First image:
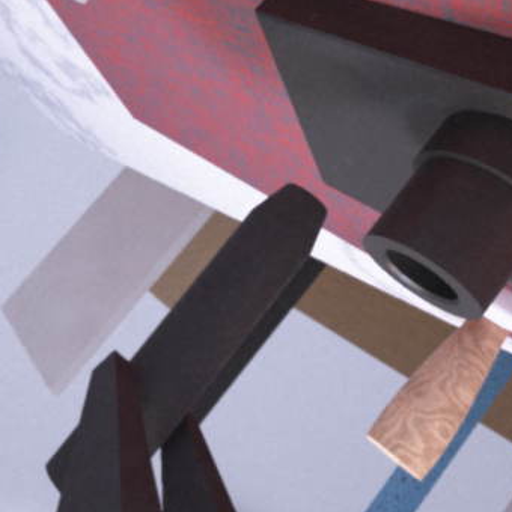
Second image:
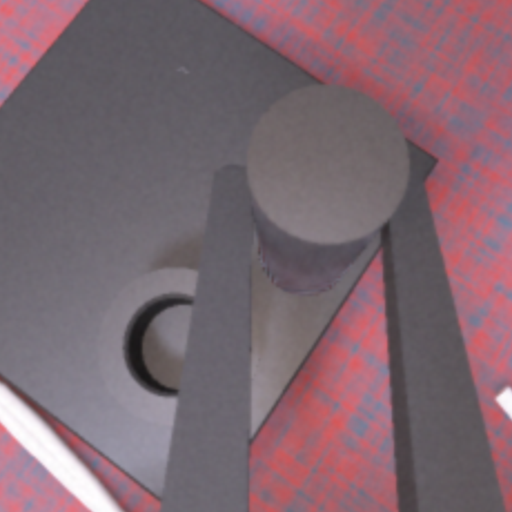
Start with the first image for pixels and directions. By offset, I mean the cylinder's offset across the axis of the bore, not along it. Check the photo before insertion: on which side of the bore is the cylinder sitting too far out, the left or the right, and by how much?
The left, 29.8 mm
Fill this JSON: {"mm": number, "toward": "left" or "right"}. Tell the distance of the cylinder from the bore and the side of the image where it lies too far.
{"mm": 29.8, "toward": "left"}
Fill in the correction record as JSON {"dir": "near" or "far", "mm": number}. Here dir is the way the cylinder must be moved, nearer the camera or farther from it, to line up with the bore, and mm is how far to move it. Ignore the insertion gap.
{"dir": "near", "mm": 0.6}
